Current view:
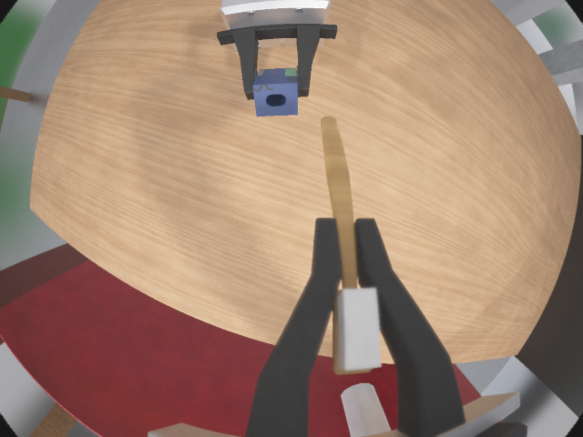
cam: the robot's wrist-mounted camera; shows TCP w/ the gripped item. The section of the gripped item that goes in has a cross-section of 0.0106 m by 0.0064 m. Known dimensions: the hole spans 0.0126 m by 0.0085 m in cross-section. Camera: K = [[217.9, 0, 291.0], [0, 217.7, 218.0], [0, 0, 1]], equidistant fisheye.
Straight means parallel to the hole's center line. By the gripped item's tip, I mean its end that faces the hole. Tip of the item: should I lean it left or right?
Left.
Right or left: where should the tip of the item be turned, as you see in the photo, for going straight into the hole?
left
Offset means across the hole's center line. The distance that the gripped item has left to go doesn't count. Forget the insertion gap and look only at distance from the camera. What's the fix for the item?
Move it toward the camera.
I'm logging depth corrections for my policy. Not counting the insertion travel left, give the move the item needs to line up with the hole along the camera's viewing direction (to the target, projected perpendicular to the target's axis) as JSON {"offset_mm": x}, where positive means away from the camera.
{"offset_mm": -13.5}
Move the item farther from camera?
No
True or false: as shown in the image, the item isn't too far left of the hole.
True
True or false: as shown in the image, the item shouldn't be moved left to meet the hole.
False
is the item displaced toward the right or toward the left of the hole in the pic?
toward the right
